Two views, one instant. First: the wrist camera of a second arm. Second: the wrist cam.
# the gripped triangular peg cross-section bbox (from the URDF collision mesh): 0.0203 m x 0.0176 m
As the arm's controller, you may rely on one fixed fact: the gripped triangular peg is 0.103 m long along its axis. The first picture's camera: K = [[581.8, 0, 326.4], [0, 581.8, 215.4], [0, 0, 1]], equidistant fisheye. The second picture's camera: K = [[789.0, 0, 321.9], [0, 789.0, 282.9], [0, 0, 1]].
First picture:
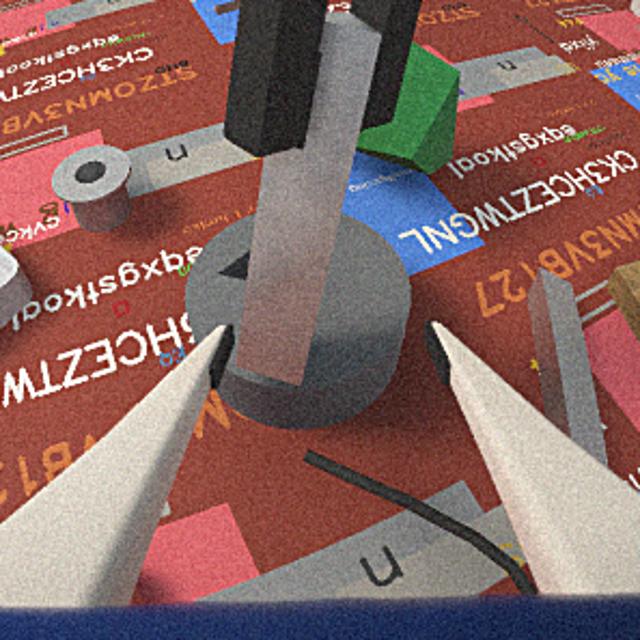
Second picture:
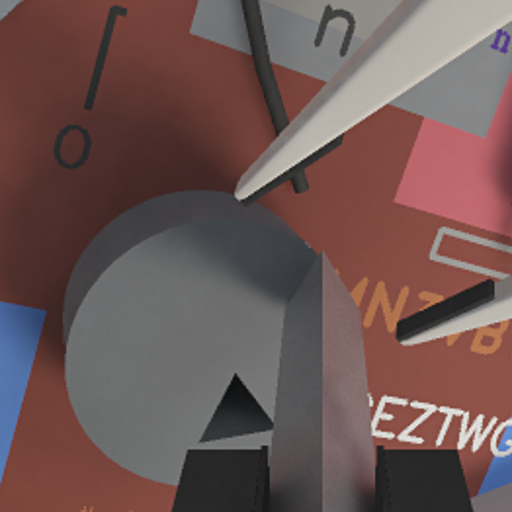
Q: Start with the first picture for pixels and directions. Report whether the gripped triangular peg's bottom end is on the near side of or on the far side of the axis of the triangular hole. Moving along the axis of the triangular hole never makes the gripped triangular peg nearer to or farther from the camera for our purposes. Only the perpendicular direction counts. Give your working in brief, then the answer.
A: The first picture: leading end at (273,363), triangular hole at (253,266)
The second picture: leading end at (322,290), triangular hole at (237,415)
Let g be the gap along the axis, d the offset away from the first picture's camera, and s the offset to the right in the first picture
s ≈ 2.4 mm
In the first picture it looks -30.3 mm out along the axis: 0.63 g + 0.77 d - 0.01 s = -30.3
In the second picture it looks 33.6 mm across the axis (right is positive): -0.82 d - 0.58 s = 33.6
Solving: g = 4.1 mm, d = -42.7 mm
Answer: Near side

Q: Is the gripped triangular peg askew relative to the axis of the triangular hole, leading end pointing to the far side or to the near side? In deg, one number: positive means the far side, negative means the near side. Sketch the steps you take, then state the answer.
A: Leading end at (273,363)
50 mm back along its center line: (298,226)
If it were straight, that would be at (261,259)
The difference has a component of 35.9 px to the far side
At about 3.06 px/mm, that's 35.9 / 3.06 = 11.7 mm
Its back end leans asin(11.7 / 50) = 14° that way, so its leading end points to the near side
Answer: -14

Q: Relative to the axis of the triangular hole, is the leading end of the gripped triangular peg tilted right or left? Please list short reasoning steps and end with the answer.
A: Leading end at (273,363)
50 mm back along its center line: (298,226)
If it were straight, that would be at (261,259)
The difference has a component of 43.2 px right
At about 4.06 px/mm, that's 43.2 / 4.06 = 10.6 mm
Its back end leans asin(10.6 / 50) = 12° that way, so its leading end points left
Answer: Left
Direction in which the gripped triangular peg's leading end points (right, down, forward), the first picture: [-0.18, 0.85, 0.50]
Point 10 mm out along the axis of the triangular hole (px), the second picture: (245,433)
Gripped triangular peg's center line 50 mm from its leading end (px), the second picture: (322,390)
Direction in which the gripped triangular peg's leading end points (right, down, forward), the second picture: [0.00, -0.41, 0.91]
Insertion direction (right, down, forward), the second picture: [-0.31, -0.33, 0.89]
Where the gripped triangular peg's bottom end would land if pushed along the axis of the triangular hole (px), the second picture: (317,284)
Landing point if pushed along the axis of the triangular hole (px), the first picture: (274,370)

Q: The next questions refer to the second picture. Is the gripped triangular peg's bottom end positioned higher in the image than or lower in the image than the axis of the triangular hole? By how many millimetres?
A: Higher, 36.1 mm

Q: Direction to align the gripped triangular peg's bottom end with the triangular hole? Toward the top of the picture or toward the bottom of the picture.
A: Down
